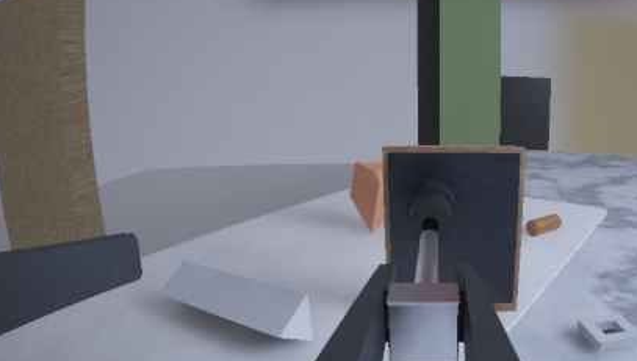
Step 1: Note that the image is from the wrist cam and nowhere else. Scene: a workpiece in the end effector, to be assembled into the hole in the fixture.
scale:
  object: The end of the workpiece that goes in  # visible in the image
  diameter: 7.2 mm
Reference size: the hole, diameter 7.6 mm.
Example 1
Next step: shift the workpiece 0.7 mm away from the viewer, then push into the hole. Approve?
Yes. It's already straight, so go ahead.

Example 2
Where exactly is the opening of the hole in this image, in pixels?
[430, 225]

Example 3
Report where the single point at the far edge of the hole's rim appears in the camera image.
[429, 233]

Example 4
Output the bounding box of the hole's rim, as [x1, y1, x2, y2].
[421, 216, 438, 233]

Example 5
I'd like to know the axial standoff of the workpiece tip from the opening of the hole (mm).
20.2 mm

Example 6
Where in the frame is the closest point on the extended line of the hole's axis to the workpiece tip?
[429, 239]

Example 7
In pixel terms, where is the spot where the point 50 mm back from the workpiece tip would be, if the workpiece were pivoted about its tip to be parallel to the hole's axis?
[426, 288]

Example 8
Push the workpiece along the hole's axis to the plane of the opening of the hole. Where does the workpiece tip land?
[430, 223]

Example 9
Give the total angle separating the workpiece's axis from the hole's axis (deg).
0°
